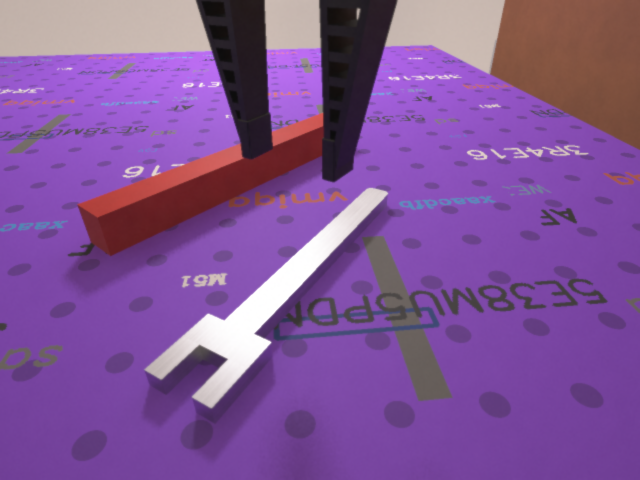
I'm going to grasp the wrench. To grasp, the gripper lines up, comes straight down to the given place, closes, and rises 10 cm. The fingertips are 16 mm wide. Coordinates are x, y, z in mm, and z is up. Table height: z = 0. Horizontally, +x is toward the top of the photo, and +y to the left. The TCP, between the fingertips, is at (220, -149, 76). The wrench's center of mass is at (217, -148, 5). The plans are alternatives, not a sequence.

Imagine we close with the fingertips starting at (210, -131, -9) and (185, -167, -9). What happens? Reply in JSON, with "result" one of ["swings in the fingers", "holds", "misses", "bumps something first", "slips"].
{"result": "bumps something first"}

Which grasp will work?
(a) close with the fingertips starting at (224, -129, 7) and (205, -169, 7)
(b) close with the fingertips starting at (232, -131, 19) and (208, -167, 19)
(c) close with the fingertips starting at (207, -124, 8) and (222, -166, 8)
(a)

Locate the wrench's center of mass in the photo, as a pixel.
(299, 274)

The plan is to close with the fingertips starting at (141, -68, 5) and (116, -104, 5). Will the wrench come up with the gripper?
No

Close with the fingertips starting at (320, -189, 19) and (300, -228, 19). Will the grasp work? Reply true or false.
false

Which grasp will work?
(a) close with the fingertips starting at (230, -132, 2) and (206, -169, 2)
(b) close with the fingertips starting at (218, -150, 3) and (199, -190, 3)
(a)

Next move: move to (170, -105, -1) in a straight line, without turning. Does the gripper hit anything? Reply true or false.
true
